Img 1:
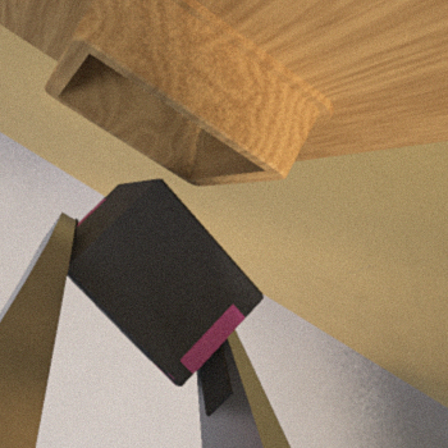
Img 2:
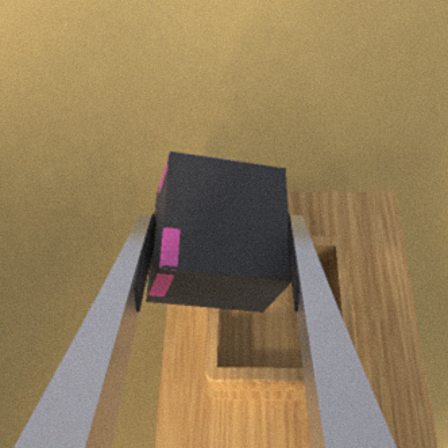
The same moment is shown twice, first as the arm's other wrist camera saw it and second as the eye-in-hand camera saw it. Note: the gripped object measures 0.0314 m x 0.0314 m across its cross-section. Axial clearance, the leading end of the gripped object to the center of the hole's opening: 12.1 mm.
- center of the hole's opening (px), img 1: (149, 129)
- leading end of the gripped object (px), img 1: (185, 233)
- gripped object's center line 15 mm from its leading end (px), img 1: (137, 282)
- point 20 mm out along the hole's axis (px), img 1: (98, 220)
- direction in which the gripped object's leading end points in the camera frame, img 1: [0.70, -0.69, 0.18]
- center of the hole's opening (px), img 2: (279, 302)
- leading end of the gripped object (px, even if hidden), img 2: (207, 251)
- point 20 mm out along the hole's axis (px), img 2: (281, 277)
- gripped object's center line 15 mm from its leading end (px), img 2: (220, 228)
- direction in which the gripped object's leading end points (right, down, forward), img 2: [-0.27, 0.57, 0.78]
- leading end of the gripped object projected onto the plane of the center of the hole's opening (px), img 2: (210, 268)
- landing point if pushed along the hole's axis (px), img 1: (211, 185)
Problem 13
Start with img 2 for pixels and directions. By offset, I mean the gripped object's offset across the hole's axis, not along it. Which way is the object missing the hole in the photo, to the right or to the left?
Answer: It's missing it to the left.
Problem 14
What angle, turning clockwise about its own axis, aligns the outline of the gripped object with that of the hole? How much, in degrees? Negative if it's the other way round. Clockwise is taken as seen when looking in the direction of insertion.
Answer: 1
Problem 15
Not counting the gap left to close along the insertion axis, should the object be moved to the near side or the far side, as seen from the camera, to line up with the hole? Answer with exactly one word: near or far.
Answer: near
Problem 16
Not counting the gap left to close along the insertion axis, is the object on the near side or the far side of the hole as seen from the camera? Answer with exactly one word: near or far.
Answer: far
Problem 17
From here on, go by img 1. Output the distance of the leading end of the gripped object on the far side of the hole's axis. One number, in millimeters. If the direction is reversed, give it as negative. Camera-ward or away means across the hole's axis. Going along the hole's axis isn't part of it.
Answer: 15.5
